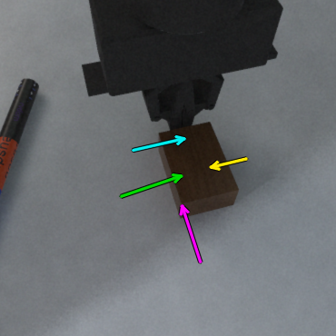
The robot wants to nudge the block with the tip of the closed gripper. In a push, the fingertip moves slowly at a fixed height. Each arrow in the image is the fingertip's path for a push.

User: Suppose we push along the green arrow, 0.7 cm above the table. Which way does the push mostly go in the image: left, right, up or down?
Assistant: right

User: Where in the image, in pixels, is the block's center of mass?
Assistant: (195, 168)

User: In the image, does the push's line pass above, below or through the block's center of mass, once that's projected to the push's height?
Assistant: Through it

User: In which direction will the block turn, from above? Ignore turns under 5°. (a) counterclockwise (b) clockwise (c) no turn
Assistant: c
